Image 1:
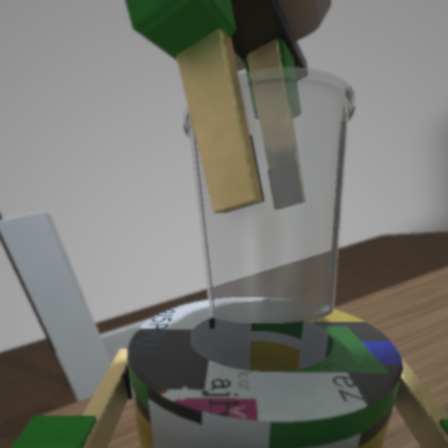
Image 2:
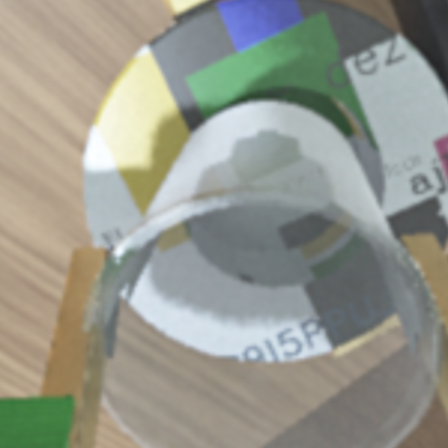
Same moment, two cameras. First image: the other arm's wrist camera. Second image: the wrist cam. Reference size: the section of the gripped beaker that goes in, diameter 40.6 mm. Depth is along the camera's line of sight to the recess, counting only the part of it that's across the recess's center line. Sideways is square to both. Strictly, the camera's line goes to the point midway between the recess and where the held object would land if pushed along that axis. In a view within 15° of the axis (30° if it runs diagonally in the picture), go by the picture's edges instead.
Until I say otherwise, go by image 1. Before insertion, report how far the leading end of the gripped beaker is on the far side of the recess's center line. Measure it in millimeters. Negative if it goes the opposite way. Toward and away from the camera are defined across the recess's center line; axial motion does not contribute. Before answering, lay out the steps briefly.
Image 1: leading end at (270, 310), recess at (259, 335)
Image 2: leading end at (266, 193), recess at (281, 191)
Let g be the gap along the axis, d the offset away from image 1's camera, and s the offset to the right in image 1
s ≈ 3.0 mm
In image 1 it looks 8.5 mm out along the axis: 0.91 g + 0.41 d - 0.01 s = 8.5
In image 2 it looks -3.1 mm across the axis (right is positive): -0.98 d + 0.17 s = -3.1
Solving: g = 7.7 mm, d = 3.7 mm
Answer: 3.7

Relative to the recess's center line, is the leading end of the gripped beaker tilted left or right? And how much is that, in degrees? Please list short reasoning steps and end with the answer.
Leading end at (270, 310)
50 mm back along its center line: (266, 147)
If it were straight, that would be at (280, 138)
The difference has a component of 13.8 px left
At about 3.5 px/mm, that's 13.8 / 3.5 = 3.9 mm
Its rear end leans asin(3.9 / 50) = 4° that way, so its leading end points right
Answer: 4° right

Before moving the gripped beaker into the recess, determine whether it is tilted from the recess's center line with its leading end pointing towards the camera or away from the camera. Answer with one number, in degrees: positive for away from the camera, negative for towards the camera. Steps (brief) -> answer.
If it were straight, the gripped beaker would be seen about 71° from end-on
It's seen about 80° from end-on
Its rear end leans 80 - 71 = 9° away from the camera, so its leading end points towards the camera
Answer: -9

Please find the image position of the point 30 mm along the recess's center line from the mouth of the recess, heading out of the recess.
(264, 243)

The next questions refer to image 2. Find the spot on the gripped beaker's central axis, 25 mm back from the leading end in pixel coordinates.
(263, 247)

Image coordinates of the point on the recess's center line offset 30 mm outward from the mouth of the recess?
(304, 235)

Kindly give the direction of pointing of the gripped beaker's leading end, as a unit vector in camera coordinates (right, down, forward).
[0.10, -0.41, 0.91]

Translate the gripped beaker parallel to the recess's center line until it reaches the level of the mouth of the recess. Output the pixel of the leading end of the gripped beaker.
(262, 184)

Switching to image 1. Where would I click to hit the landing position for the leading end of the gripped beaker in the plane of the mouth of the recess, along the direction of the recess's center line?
(268, 331)
